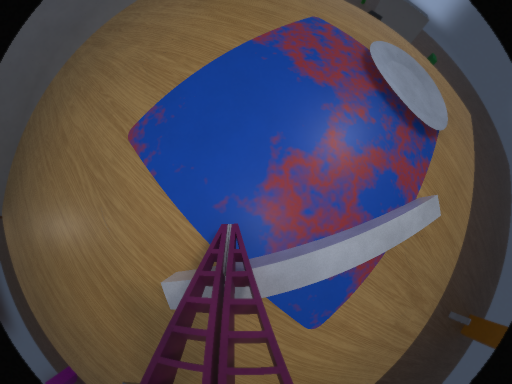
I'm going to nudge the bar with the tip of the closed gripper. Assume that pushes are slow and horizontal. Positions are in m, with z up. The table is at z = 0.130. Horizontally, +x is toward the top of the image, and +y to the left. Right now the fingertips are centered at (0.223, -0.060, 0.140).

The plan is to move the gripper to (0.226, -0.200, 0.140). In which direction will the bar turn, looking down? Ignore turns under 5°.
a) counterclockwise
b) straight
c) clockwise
b
